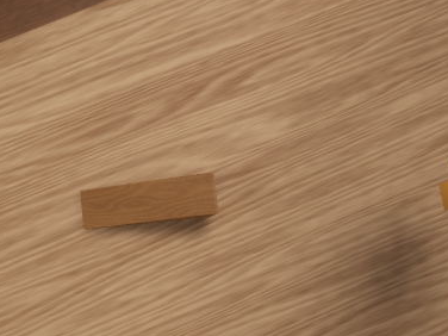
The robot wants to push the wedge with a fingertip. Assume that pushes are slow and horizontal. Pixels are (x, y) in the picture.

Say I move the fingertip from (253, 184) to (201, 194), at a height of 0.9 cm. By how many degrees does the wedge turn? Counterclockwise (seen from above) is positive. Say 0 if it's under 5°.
0
